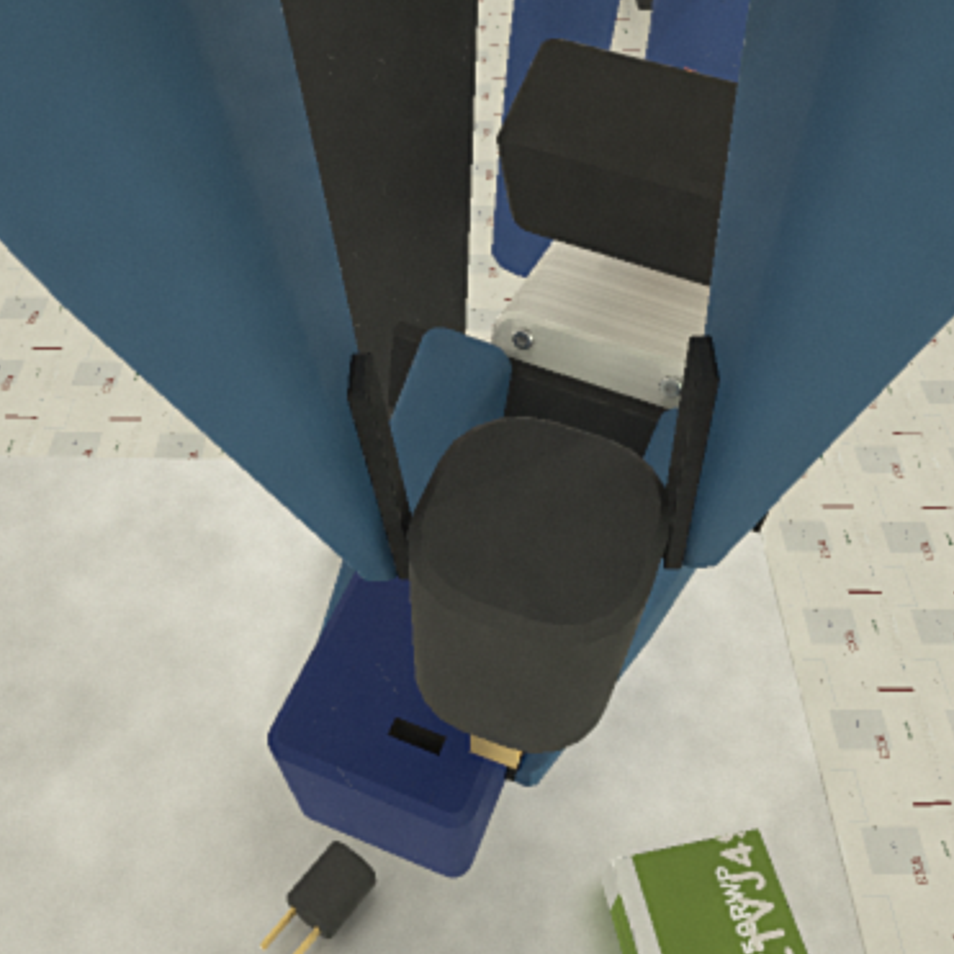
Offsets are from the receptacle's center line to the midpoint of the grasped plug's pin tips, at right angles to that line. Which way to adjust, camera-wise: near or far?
Far.

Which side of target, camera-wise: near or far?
Near.

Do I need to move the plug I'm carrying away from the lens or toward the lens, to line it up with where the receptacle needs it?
I need to move it away from the lens.

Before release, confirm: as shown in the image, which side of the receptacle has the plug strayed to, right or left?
Right

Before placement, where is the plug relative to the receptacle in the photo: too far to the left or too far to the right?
It's too far to the right.

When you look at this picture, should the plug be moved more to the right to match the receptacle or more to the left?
left

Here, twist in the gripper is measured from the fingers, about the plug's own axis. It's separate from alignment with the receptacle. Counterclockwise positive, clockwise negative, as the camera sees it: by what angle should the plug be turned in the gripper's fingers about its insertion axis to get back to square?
21°

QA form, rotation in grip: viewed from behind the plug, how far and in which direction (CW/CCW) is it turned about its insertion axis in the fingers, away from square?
21° CW
